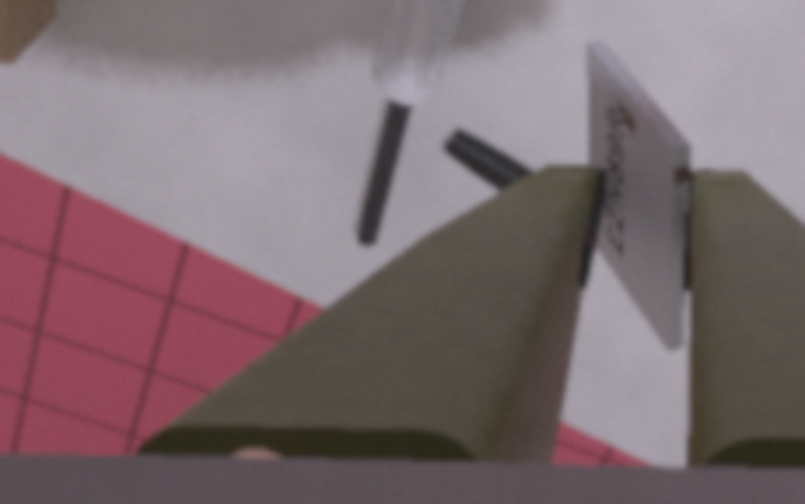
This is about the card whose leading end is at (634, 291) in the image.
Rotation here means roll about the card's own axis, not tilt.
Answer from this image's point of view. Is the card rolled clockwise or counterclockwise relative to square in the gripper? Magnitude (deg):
Counterclockwise, 28°
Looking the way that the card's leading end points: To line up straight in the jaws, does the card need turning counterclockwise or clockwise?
Clockwise
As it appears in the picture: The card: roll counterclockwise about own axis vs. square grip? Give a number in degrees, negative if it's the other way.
28
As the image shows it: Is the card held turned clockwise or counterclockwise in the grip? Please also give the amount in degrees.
Counterclockwise, 28°
